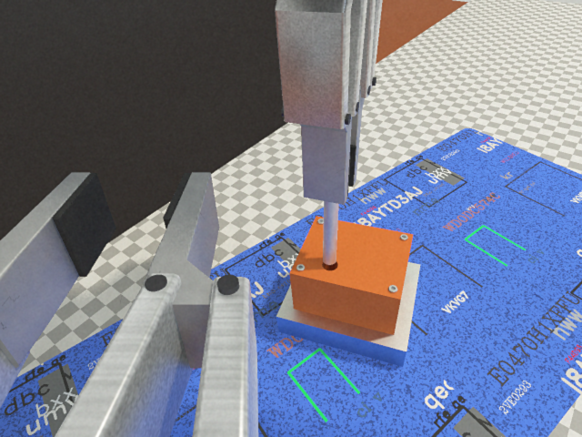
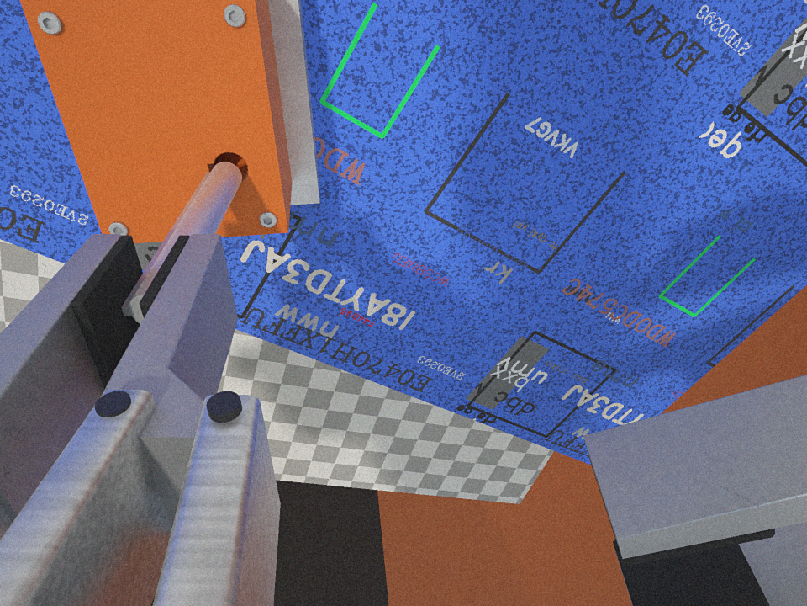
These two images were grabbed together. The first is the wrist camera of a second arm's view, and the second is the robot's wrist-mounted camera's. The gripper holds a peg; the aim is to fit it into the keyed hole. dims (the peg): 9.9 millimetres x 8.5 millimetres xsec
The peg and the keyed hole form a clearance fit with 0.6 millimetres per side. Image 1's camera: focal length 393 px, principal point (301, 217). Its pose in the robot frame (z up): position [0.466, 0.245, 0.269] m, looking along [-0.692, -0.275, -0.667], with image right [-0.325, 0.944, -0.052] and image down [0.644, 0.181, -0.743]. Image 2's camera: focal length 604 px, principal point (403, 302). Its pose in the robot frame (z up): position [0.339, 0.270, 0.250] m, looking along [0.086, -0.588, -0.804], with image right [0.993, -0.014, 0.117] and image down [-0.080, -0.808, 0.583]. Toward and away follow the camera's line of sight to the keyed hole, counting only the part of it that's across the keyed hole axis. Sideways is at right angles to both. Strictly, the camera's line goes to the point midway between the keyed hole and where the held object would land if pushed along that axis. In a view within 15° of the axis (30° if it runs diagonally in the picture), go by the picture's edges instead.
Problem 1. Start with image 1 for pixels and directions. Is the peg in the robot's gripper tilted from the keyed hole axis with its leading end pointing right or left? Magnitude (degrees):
2° left
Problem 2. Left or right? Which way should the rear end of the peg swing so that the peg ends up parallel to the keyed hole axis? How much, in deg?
2° left
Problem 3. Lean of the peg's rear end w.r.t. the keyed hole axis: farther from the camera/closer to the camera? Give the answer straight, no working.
farther
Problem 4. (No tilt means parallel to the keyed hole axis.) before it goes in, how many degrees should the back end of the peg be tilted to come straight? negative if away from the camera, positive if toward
+6°
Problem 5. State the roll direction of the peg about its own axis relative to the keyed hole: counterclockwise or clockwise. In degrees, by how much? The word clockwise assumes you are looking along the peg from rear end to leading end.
1° clockwise
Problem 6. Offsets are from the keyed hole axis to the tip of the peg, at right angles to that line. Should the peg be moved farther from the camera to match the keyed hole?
No
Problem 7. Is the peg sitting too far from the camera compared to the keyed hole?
Yes
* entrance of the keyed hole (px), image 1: (330, 264)
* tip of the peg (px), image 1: (329, 260)
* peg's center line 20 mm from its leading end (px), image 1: (330, 235)
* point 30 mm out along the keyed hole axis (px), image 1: (329, 230)
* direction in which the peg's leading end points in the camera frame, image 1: [0.02, 0.81, 0.58]
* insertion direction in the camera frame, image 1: [0.05, 0.74, 0.67]
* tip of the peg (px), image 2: (227, 175)
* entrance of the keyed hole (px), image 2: (230, 168)
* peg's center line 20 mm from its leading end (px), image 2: (209, 207)
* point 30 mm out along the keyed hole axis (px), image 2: (217, 217)
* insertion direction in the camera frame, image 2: [-0.12, -0.58, 0.80]
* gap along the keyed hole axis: 3.2 mm
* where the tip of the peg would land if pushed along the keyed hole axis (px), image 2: (228, 171)
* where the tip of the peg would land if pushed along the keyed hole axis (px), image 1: (329, 263)
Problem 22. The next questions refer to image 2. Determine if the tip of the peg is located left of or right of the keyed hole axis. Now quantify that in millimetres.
0.4 mm left
